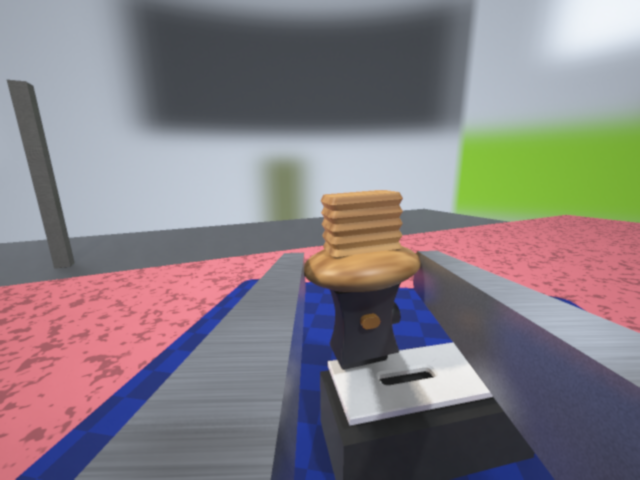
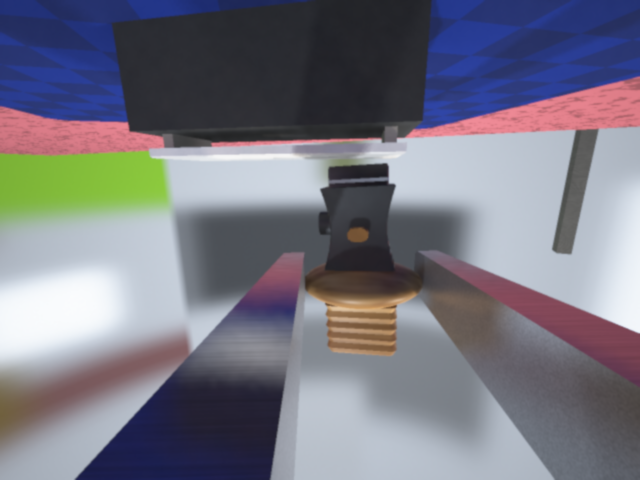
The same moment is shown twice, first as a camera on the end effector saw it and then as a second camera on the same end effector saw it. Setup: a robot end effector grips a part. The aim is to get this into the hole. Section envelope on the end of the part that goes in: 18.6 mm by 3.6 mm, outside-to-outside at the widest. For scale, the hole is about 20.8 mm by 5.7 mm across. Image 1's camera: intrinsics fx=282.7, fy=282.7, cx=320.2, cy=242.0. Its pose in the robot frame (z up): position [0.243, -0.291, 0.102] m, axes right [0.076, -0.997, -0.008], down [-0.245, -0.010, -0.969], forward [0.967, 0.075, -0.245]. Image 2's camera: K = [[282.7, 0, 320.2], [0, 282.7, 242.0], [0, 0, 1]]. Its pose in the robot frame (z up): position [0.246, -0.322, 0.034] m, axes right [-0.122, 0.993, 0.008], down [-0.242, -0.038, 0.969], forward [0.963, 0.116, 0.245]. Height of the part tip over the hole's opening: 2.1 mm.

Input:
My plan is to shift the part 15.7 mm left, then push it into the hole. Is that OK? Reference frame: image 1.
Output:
No. That move goes the wrong way. Tilt the part's back end 2 degrees right, pivoting on its leading end. Shift the part 15.7 mm right. Then slide it straight in.
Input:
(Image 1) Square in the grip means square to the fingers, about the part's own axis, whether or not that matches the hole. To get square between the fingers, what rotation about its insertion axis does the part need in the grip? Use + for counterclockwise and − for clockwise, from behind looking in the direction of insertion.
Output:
-13°
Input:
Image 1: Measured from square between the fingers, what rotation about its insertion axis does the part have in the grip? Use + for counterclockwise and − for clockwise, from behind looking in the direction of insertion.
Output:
13°
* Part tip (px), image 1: x=363, y=362
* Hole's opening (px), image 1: x=407, y=374
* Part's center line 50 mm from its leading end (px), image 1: x=361, y=231
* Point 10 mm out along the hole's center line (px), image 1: x=409, y=349
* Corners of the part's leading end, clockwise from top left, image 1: x=339, y=364, x=383, y=354, x=387, y=360, x=342, y=370
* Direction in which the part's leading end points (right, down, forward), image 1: [0.06, 0.96, 0.26]
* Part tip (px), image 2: x=357, y=164
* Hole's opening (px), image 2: x=308, y=157
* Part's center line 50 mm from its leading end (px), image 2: x=361, y=311
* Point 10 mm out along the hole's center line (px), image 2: x=309, y=192
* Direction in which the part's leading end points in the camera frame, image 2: [-0.06, -0.97, -0.23]
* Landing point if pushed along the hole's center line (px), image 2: x=357, y=157
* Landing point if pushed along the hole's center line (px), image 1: x=363, y=366
